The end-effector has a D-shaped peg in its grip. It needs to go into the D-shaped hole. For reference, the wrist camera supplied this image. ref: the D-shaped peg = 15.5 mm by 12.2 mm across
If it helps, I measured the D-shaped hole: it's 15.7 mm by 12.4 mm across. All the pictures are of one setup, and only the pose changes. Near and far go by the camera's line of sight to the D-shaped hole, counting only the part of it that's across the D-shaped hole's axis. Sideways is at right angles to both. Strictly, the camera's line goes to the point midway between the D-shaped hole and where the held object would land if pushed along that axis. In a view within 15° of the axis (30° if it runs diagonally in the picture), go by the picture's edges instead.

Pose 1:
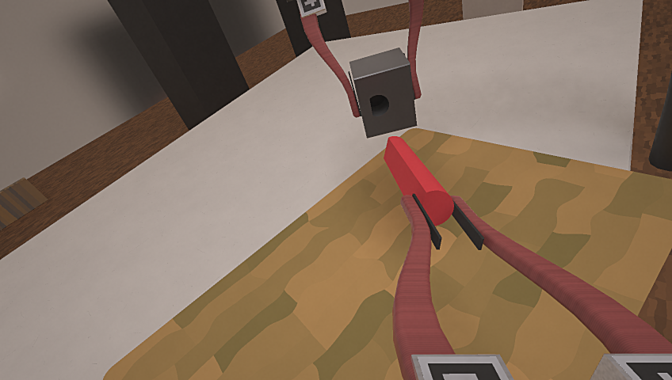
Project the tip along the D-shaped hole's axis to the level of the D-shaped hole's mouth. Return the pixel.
[380, 112]
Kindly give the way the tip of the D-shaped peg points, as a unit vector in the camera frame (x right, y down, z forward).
[-0.02, -0.42, 0.91]

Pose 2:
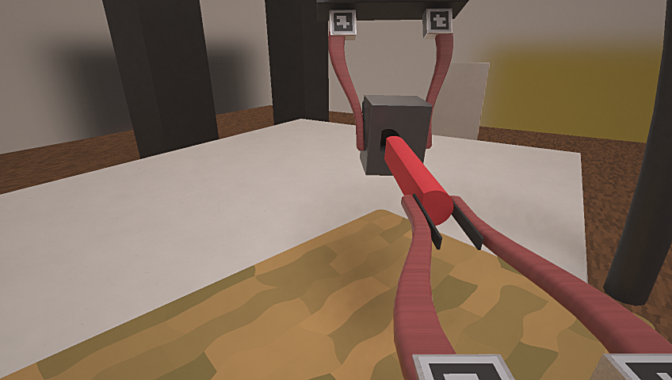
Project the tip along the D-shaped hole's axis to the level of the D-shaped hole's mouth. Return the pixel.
[387, 141]
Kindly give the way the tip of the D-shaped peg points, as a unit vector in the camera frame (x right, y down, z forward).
[-0.02, -0.42, 0.91]

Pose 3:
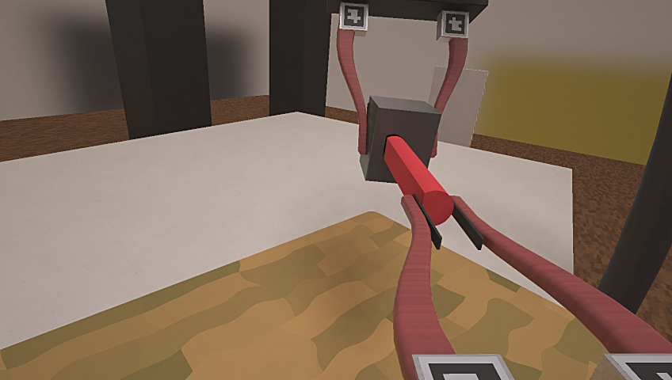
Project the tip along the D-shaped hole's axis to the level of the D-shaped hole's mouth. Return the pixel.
[391, 147]
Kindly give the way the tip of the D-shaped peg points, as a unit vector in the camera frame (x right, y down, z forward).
[-0.02, -0.42, 0.91]

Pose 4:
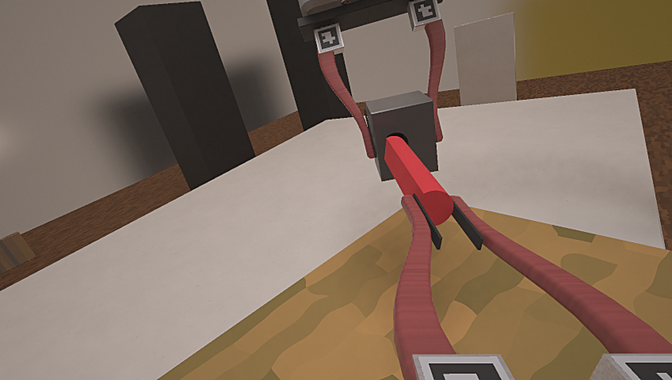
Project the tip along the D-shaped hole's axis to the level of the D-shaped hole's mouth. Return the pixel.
[389, 141]
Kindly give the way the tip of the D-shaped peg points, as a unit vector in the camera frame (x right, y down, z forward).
[-0.02, -0.42, 0.91]

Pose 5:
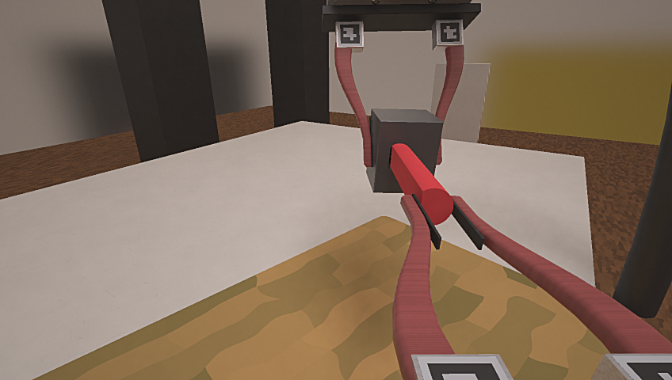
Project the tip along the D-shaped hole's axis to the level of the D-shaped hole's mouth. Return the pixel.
[397, 154]
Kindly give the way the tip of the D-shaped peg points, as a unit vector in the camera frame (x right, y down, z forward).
[0.03, -0.36, 0.93]

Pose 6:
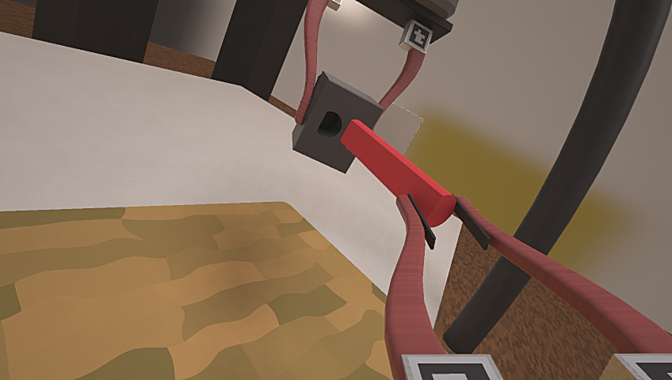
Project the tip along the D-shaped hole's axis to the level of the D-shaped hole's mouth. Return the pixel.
[347, 125]
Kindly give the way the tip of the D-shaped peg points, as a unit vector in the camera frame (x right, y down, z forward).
[-0.40, -0.54, 0.74]

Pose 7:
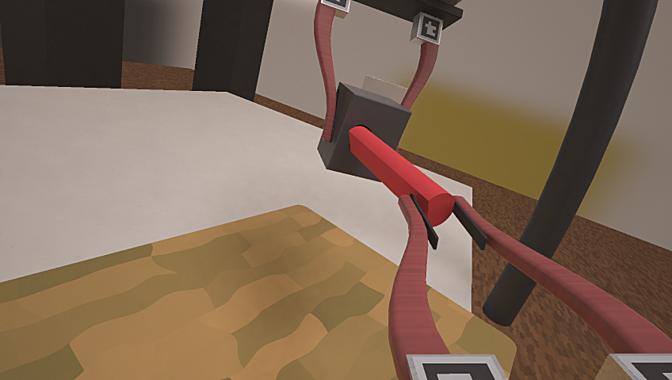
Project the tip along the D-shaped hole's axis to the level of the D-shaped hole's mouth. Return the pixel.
[355, 137]
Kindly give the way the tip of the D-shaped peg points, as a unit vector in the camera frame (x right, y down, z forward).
[-0.35, -0.49, 0.80]
